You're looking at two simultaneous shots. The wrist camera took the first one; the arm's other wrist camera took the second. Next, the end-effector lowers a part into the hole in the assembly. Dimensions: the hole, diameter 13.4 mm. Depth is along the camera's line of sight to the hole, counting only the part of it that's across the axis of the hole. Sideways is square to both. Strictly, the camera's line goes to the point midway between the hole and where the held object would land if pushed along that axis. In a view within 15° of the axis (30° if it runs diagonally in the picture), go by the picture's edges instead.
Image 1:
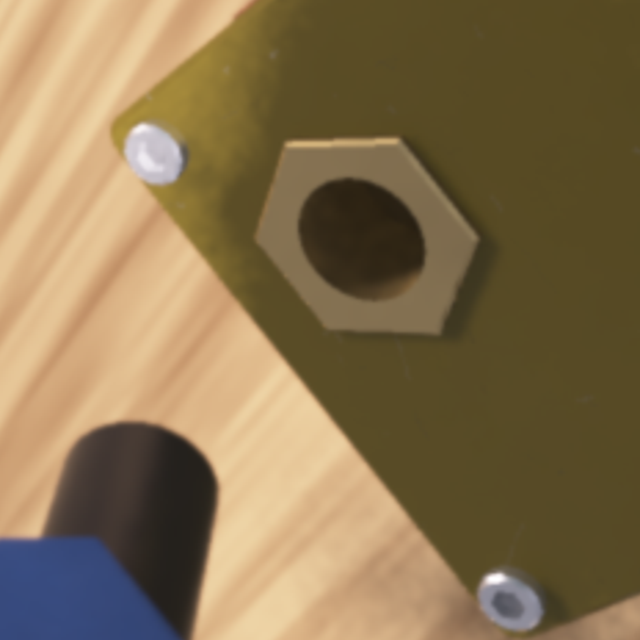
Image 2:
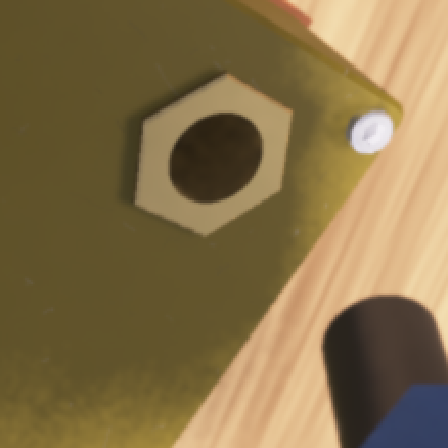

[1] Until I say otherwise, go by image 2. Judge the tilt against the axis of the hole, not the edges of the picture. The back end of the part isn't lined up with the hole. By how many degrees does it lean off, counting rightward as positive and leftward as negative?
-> -18°
